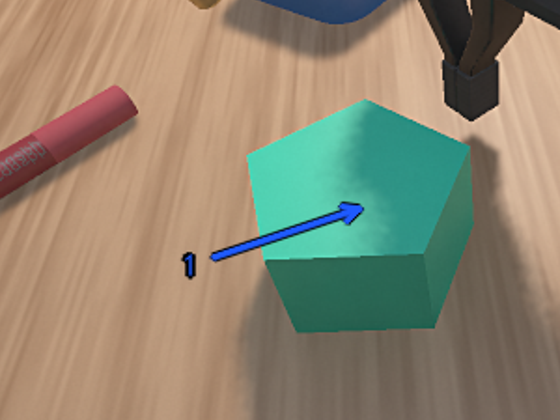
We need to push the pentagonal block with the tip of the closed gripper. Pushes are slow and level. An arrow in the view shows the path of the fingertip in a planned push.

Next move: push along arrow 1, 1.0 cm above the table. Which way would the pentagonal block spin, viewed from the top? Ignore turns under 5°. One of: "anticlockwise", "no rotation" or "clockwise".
clockwise
